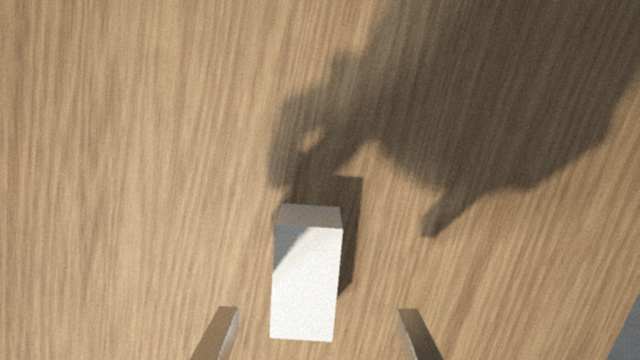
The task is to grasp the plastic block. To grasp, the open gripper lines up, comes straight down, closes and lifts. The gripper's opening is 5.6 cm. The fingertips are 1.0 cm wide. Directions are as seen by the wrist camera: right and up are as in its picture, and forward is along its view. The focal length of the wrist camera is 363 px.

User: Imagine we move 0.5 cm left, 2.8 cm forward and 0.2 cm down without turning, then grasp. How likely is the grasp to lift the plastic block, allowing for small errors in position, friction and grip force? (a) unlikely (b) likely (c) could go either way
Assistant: b

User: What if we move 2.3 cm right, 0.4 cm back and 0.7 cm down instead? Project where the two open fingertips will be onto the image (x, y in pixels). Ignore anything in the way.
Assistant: (304, 342) and (468, 344)
